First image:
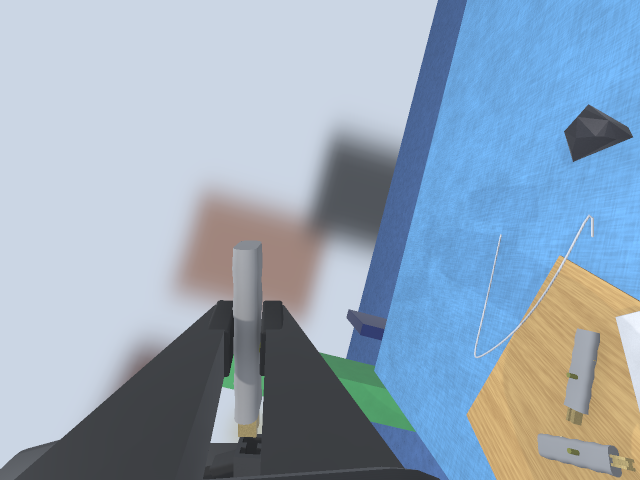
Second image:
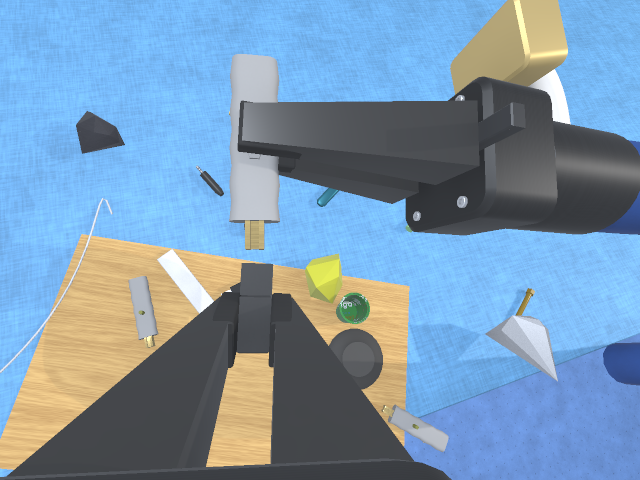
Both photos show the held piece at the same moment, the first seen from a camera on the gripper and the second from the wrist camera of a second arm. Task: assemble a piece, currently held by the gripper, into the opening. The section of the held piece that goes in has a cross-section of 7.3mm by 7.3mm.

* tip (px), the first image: [249, 430]
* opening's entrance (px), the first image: [251, 445]
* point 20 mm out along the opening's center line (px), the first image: [252, 403]
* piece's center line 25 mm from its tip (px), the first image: [248, 375]
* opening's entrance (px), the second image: [258, 263]
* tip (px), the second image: [254, 249]
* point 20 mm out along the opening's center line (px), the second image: [260, 214]
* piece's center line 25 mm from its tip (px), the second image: [254, 187]
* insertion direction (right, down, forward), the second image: [-0.03, 0.99, -0.12]
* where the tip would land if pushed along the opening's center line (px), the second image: [254, 263]
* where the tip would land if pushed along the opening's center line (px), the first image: [248, 442]

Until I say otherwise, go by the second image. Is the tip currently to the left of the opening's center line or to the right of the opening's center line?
left

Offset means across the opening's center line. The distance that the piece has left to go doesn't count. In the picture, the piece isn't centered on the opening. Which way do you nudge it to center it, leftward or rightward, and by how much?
Rightward, 2 mm

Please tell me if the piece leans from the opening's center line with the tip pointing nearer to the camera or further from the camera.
further

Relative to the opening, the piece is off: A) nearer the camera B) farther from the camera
A

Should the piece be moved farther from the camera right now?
Yes

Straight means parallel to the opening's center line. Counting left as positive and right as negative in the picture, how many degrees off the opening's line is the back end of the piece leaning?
2.8°

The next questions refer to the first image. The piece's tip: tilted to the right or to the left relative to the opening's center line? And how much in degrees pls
right, 1.4°
